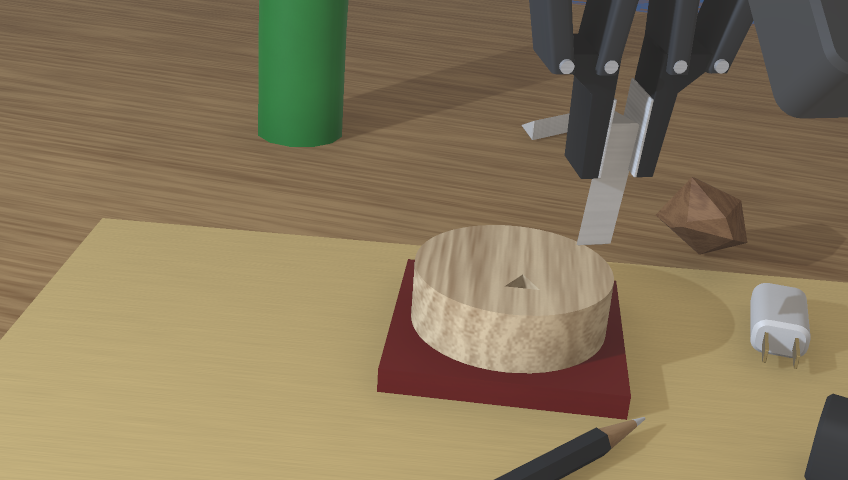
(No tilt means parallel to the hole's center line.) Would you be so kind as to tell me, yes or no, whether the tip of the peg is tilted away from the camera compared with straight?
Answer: Yes

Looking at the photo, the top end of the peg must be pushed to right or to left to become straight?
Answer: left

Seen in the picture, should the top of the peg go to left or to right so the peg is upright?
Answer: left

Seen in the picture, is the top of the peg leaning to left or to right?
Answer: right

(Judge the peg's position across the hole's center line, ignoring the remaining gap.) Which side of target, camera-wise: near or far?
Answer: Near.

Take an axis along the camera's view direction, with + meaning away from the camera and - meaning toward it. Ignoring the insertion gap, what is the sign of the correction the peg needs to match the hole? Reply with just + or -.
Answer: +

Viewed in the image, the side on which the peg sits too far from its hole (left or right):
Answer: Right

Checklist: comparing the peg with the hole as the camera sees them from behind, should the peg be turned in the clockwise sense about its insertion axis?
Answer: Yes

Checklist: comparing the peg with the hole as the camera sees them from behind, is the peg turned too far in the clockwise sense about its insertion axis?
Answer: No

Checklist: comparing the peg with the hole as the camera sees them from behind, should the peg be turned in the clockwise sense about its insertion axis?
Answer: Yes
